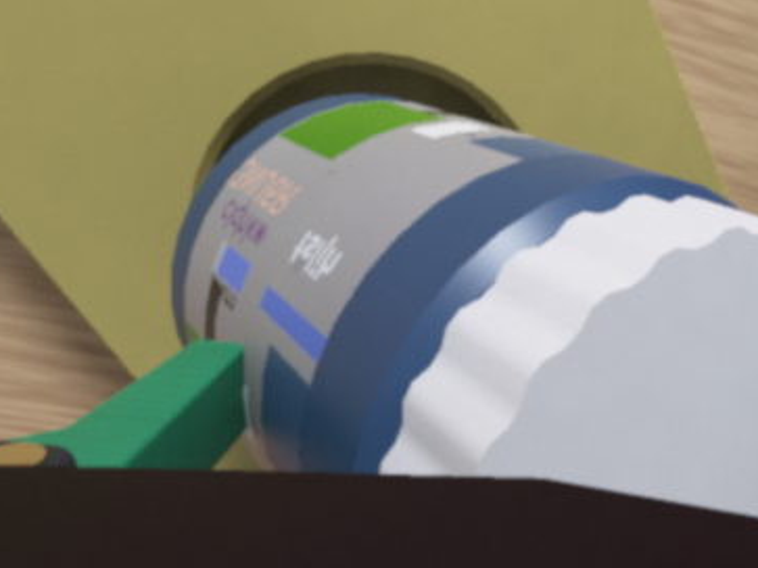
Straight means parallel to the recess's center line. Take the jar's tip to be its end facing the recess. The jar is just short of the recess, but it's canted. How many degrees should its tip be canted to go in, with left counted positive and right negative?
-20°

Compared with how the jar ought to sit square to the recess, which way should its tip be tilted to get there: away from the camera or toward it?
Away from the camera

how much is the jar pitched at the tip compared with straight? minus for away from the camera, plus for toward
+5°

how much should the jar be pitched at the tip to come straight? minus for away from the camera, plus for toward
-5°

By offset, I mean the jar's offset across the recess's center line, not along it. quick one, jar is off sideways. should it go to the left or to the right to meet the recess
to the right
